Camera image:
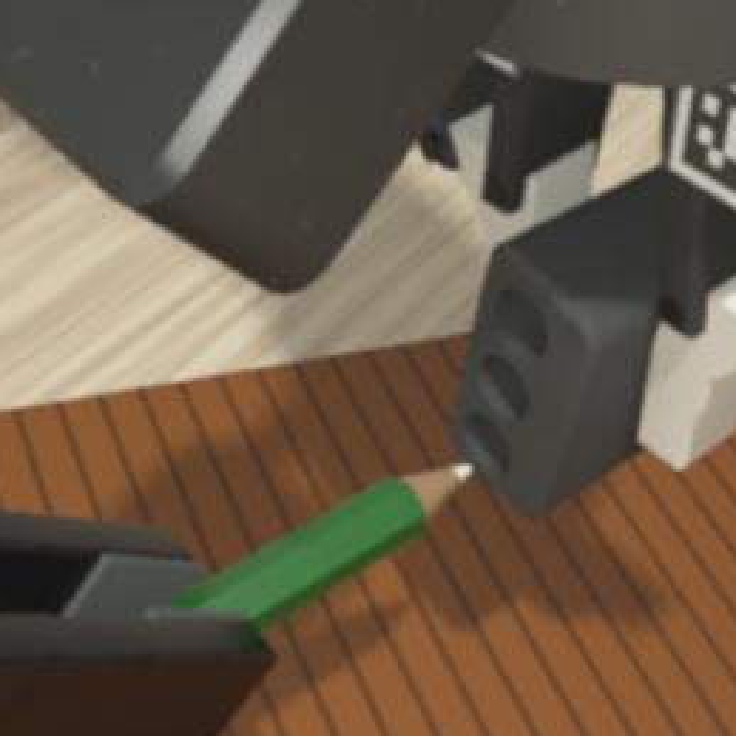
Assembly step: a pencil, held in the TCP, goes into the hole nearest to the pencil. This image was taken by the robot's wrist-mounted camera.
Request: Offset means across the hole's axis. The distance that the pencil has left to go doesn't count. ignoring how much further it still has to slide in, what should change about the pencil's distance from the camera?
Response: make it closer
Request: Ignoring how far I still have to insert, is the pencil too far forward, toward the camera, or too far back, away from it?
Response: It's too far back.
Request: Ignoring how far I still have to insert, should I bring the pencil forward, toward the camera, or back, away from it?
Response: I should bring it forward.
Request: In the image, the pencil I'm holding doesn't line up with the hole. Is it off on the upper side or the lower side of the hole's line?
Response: lower
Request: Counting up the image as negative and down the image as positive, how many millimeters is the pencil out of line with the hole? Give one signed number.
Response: +1.8 mm
